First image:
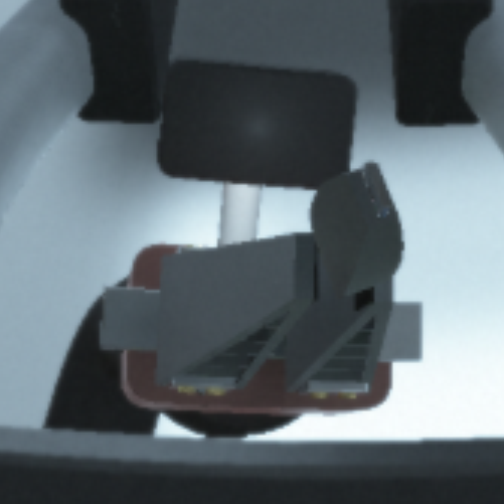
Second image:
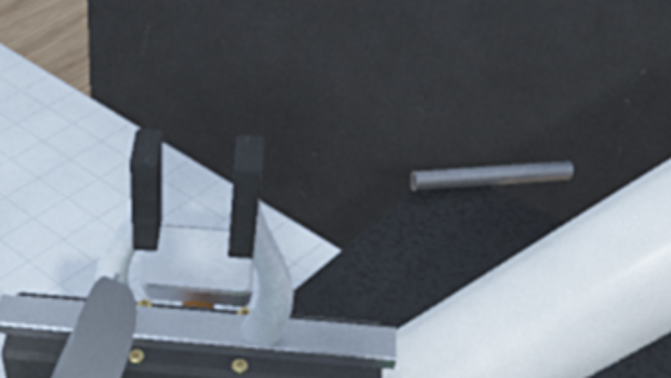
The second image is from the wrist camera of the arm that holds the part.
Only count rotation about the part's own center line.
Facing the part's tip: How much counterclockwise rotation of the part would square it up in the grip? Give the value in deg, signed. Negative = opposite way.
-21.4

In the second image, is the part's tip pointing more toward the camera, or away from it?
Away

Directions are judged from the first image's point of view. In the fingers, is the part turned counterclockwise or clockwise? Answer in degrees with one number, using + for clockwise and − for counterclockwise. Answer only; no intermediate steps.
-21.4

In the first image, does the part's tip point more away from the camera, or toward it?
Toward
